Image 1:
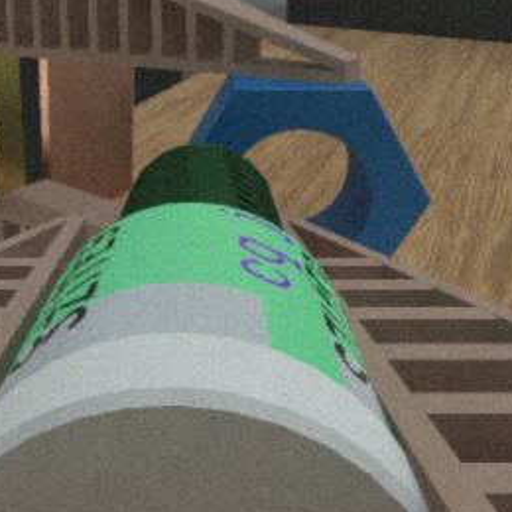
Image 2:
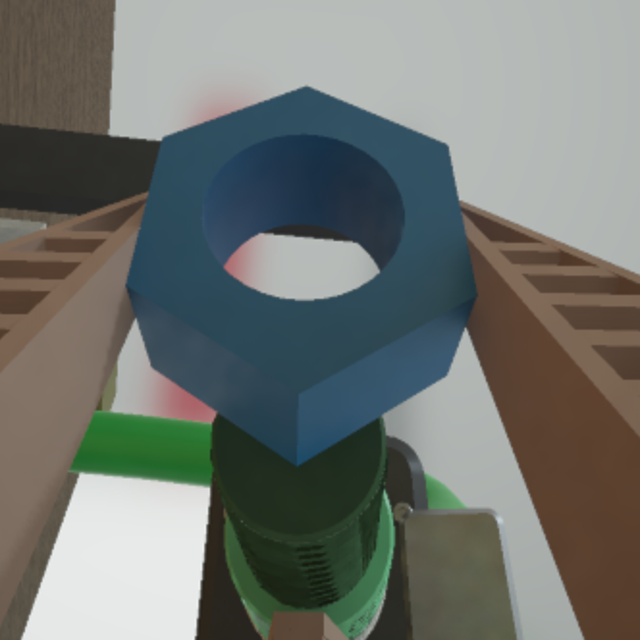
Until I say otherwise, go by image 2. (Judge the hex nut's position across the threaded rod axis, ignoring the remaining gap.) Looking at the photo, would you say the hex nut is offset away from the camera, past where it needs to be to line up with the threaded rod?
Yes
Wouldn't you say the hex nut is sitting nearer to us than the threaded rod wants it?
No
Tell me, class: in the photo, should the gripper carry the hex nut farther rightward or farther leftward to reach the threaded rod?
It should carry it farther leftward.
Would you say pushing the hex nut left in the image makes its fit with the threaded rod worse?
No
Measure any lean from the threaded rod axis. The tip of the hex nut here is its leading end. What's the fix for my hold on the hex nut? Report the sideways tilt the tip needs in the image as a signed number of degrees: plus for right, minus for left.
3°
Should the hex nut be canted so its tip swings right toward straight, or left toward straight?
Right
